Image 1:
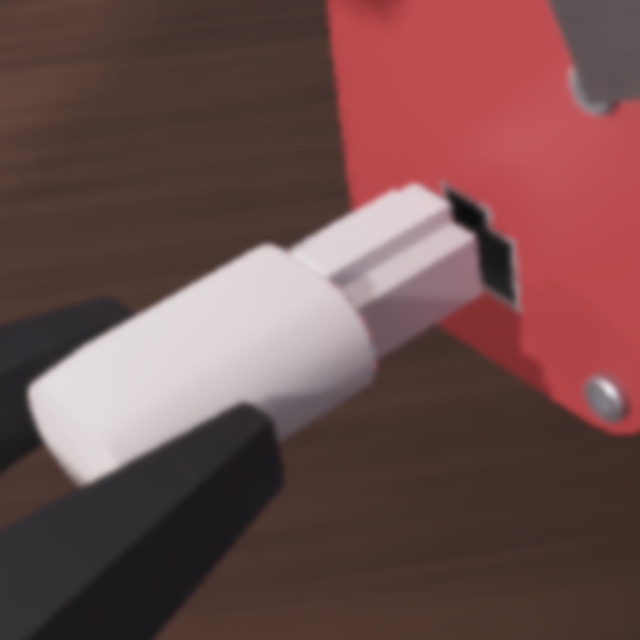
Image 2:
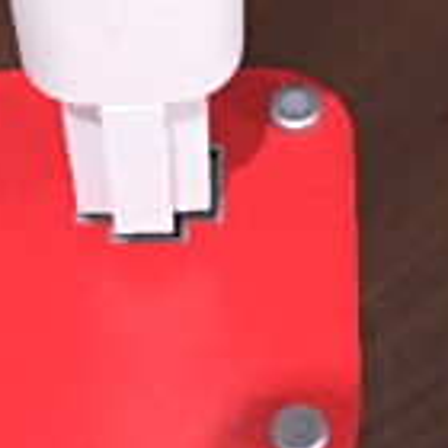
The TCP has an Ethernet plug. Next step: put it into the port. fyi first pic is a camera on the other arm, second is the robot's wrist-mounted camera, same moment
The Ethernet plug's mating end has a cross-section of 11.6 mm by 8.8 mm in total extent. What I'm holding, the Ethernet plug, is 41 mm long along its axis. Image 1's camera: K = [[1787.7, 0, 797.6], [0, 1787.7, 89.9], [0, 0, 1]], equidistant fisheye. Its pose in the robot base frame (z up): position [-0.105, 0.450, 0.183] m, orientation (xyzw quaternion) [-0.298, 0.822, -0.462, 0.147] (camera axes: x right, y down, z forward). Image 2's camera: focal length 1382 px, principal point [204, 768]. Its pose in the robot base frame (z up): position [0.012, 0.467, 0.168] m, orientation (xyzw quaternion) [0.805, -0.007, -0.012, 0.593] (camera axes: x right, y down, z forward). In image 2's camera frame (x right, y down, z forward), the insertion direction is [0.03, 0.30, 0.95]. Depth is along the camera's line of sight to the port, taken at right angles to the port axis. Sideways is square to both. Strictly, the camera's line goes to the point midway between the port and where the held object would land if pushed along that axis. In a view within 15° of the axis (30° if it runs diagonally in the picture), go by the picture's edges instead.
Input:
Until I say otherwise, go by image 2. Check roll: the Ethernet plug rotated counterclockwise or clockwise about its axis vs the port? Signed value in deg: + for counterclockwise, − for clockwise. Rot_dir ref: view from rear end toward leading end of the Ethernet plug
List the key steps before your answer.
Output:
Across its leading end, its midline runs from [80, 184] to [209, 180]
Matched to the port, that would run from [80, 183] to [209, 182]
So it's rolled about 1° counterclockwise
=> +1
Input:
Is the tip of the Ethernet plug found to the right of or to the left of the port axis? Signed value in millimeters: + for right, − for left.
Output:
-0.5
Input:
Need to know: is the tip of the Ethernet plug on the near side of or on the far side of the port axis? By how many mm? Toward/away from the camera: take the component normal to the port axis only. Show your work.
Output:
Image 2: leading end at [144, 182], port at [150, 183]
Image 1: leading end at [439, 240], port at [470, 248]
Let g be the gap along the axis, d the offset away from image 2's camera, and s the offset to the right in image 2
s ≈ -0.5 mm
In image 2 it looks 0.1 mm out along the axis: 0.65 g + 0.76 d = 0.1
In image 1 it looks -2.2 mm across the axis (down is positive): 0.78 d - 0.62 s = -2.2
Solving: g = 3.9 mm, d = -3.2 mm
=> 3.2 mm to the near side
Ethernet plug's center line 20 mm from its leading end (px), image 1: [275, 338]
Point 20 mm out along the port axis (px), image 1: [312, 344]
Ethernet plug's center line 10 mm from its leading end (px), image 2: [136, 98]
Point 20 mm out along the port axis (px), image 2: [134, 7]
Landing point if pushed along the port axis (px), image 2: [147, 212]
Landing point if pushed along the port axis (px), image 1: [469, 222]
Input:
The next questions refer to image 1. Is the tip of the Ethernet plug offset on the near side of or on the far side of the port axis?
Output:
Near side
